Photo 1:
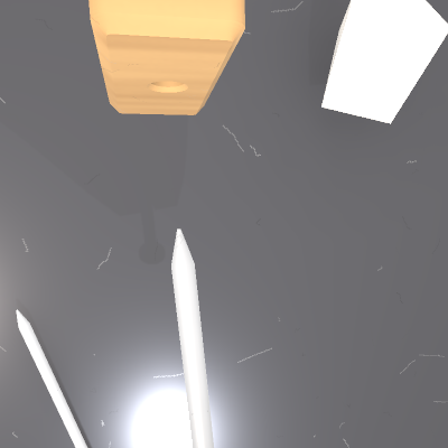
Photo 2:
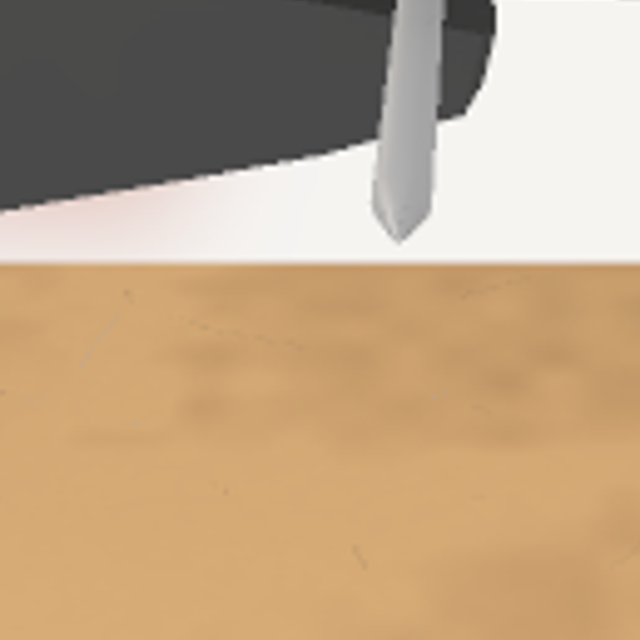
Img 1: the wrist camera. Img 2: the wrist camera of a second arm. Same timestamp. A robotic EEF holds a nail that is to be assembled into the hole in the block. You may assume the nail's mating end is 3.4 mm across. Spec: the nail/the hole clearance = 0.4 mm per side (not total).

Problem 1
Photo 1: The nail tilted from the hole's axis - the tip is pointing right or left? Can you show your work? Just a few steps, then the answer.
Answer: Tip at [178, 229]
30 mm back along its center line: [200, 423]
If it were straight, that would be at [189, 425]
The difference has a component of 11.7 px right
At about 6.42 px/mm, that's 11.7 / 6.42 = 1.8 mm
Its tail end leans asin(1.8 / 30) = 3° that way, so its tip points left
Answer: left
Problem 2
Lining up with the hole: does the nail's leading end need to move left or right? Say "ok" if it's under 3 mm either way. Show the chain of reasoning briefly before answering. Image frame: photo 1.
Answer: Tip at [178, 229], hole at [167, 87]
Gap along the axis ≈ 18.0 mm
Pushed straight in, it lands at [171, 91]
Its miss has a component of 3.7 px right
Scale that way ≈ 7.68 px/mm
Offset = 3.7 / 7.68 = 0.5 mm
Answer: ok
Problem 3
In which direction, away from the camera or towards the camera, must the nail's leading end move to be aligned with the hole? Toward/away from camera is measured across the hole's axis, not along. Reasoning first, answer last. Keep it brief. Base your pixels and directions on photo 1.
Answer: Photo 1: tip at [178, 229], hole at [167, 87]
Photo 2: tip at [398, 239], hole at [338, 414]
Let g be the gap along the axis, d the offset away from photo 1's camera, and s the offset to the right in photo 1
s ≈ 0.5 mm
In photo 1 it looks 17.9 mm out along the axis: 0.97 g + 0.25 d = 17.9
In photo 2 it looks 2.2 mm across the axis (right is positive): 1.0 d + 0.03 s = 2.2
Solving: g = 17.9 mm, d = 2.2 mm
Answer: towards
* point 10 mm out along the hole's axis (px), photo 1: [172, 168]
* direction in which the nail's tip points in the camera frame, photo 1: [-0.08, -0.97, -0.25]
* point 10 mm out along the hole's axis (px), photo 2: [349, 302]
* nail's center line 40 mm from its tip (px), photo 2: [419, 10]
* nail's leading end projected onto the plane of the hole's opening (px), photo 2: [387, 427]
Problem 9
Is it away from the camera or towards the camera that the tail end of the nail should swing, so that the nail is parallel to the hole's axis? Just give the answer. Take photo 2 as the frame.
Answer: towards
